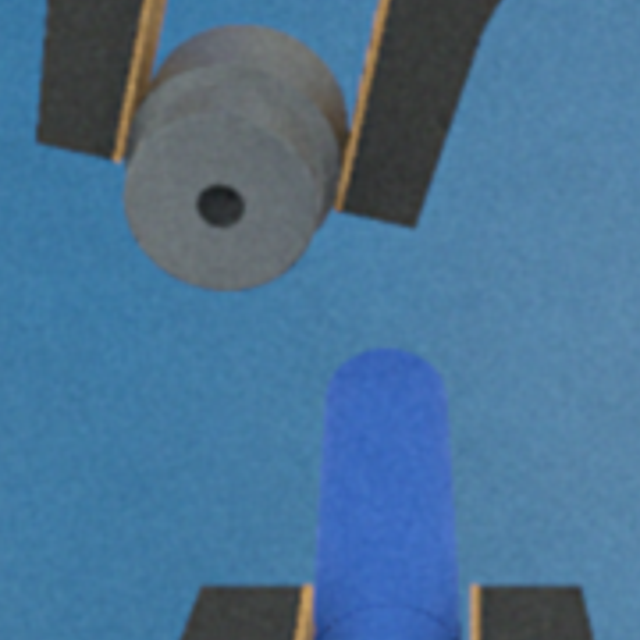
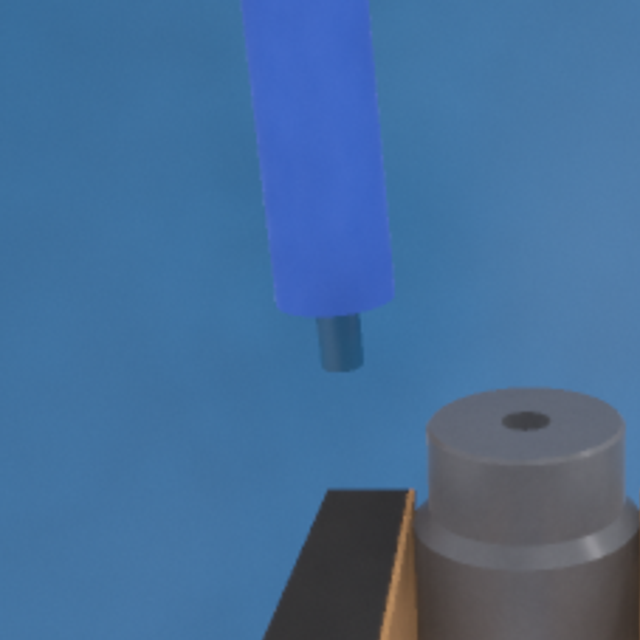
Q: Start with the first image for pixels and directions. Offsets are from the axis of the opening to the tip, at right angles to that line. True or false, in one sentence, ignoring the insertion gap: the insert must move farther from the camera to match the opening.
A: False, it must not move farther from the camera.
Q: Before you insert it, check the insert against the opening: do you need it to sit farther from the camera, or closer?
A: Closer
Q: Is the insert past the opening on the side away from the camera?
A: Yes
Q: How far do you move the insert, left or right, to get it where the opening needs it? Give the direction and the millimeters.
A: 19 mm left
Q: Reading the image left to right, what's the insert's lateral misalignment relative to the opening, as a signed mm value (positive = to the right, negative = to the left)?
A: +19 mm
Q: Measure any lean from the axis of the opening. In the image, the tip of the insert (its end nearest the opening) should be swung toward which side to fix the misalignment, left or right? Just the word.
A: right
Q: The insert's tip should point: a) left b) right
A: b
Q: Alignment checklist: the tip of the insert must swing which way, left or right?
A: right
